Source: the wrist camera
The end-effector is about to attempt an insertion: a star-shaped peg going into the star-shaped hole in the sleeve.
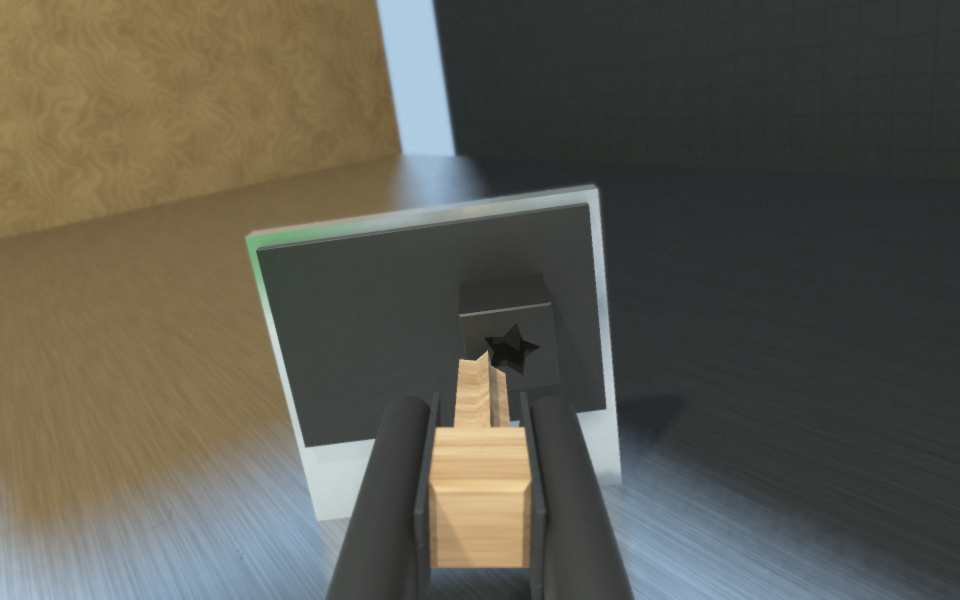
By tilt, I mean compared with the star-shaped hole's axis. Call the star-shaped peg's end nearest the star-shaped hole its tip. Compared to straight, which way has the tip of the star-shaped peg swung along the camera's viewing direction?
Away from the camera
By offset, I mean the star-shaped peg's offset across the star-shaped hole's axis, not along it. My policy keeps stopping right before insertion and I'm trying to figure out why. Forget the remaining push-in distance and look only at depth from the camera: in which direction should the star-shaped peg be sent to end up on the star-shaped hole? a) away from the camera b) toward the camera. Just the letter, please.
b
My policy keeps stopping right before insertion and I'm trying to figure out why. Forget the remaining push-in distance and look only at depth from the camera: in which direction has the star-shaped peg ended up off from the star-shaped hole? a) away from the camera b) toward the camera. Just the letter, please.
a
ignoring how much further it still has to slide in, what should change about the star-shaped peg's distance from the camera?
make it closer
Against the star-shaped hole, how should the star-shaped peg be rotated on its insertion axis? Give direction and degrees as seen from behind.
Anticlockwise 7.8°
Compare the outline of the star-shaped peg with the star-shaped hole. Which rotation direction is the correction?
Counterclockwise
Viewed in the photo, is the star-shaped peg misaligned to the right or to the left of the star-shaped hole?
Left
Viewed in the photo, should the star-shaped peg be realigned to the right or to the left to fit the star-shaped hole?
Right
